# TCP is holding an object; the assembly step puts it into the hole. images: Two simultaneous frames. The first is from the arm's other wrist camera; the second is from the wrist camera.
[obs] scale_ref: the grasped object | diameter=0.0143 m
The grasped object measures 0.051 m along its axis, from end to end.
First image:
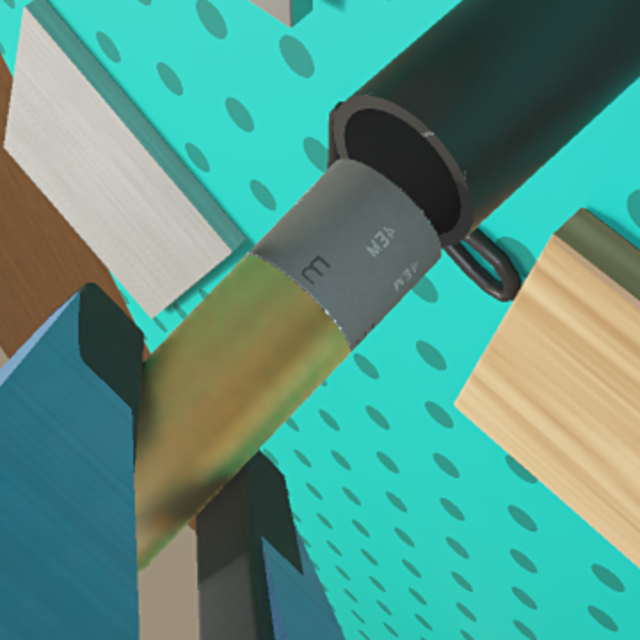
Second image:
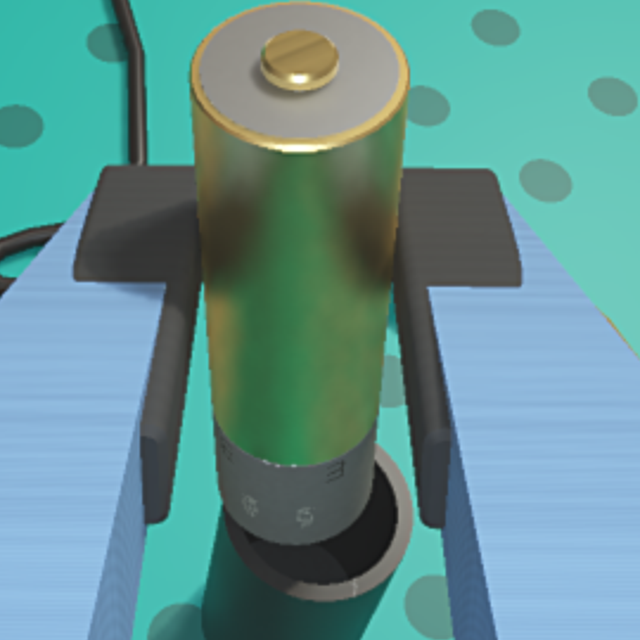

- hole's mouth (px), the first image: (400, 173)
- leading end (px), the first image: (388, 209)
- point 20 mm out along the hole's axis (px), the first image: (254, 303)
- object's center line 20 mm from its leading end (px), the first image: (251, 353)
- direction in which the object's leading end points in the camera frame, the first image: [0.69, -0.72, 0.03]
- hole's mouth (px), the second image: (318, 507)
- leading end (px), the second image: (294, 476)
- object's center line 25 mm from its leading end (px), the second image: (296, 308)
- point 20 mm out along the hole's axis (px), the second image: (352, 408)
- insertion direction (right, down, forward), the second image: [-0.11, 0.56, 0.82]
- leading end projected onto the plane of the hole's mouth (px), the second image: (291, 486)
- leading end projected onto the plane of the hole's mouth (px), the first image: (402, 196)
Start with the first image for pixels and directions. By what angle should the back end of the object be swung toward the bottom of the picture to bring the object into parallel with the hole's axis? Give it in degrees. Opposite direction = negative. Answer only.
-4
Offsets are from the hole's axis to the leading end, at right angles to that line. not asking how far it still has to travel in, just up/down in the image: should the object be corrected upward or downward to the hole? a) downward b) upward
b
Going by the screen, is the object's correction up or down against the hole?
The correction is up on the screen.
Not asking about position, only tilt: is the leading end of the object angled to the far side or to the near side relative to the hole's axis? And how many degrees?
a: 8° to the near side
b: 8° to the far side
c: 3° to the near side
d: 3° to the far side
a
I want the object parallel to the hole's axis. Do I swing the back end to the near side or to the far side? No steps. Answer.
near side
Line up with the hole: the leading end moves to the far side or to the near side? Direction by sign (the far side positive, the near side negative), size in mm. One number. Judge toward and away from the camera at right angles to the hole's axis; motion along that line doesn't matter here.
-2.6
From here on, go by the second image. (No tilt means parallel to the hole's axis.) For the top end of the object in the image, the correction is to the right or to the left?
right
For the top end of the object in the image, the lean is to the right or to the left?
left
